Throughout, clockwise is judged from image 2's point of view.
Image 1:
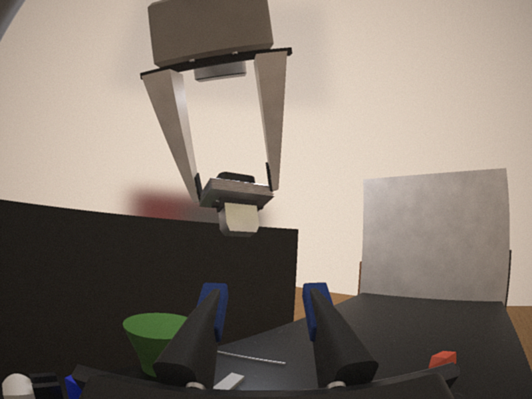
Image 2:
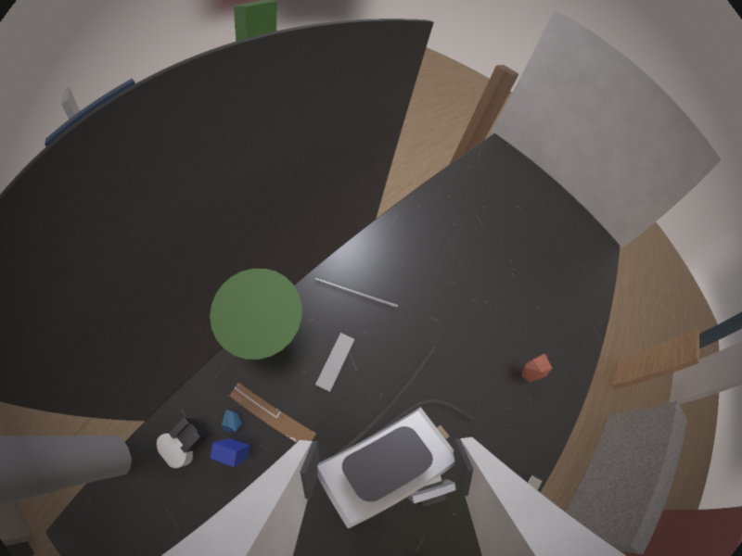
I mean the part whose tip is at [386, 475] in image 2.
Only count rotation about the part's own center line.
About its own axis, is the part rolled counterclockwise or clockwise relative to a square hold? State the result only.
Counterclockwise
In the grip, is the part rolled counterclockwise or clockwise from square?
Counterclockwise
